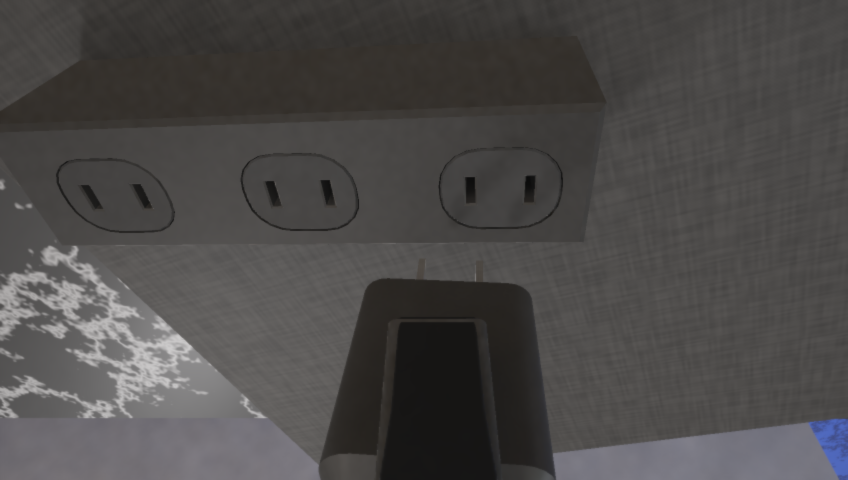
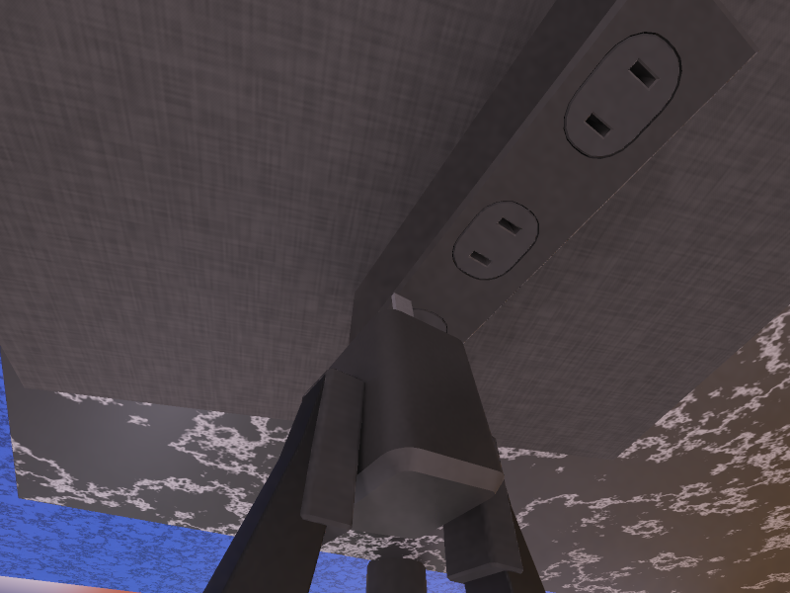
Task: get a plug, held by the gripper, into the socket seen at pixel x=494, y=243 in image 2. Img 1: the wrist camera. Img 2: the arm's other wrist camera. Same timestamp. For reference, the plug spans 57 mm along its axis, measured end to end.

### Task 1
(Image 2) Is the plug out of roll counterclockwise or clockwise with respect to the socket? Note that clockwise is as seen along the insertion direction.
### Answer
clockwise

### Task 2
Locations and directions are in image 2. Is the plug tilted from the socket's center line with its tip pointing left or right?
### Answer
left

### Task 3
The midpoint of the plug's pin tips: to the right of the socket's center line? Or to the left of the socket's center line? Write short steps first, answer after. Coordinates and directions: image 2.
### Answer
Tip at (389, 311), socket at (494, 243)
Gap along the axis ≈ 7.2 mm
Pushed straight in, it lands at (389, 297)
Its miss has a component of 114.3 px left
Scale that way ≈ 3.22 px/mm
Offset = 114.3 / 3.22 = 35.5 mm
Final answer: left

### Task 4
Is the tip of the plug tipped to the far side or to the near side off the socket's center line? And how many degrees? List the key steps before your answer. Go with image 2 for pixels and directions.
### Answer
If it were straight, the plug would be seen about 39° from end-on
It's seen about 42° from end-on
Its rear end leans 42 - 39 = 3° to the far side, so its tip points to the near side
Final answer: 3° to the near side

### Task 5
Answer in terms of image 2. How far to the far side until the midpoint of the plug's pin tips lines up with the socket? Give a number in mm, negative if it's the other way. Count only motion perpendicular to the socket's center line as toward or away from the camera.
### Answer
-11.3
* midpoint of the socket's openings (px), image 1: (300, 194)
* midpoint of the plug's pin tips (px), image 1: (450, 269)
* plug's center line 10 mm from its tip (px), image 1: (448, 299)
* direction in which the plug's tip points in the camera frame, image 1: [0.08, -0.58, 0.81]
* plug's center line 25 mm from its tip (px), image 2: (396, 374)
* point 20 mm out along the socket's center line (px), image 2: (513, 281)
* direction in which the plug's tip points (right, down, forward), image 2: [-0.08, -0.63, 0.77]
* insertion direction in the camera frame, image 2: [-0.02, -0.60, 0.80]
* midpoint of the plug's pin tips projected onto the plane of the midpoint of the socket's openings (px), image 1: (451, 248)
